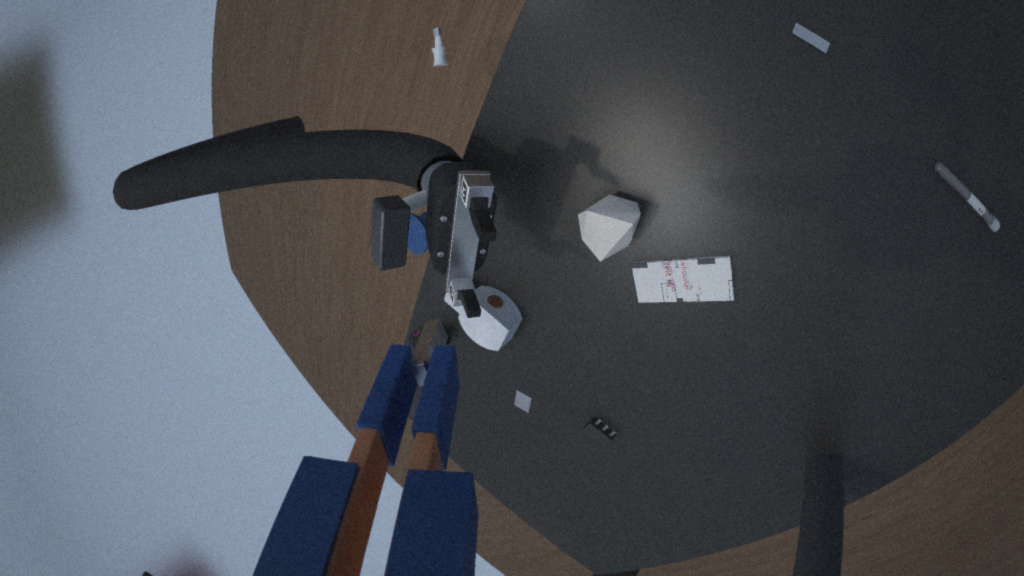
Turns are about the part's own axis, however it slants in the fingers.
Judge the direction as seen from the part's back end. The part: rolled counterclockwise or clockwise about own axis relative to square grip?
counterclockwise
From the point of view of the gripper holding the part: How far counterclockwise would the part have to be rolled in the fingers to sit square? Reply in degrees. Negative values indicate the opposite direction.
-17
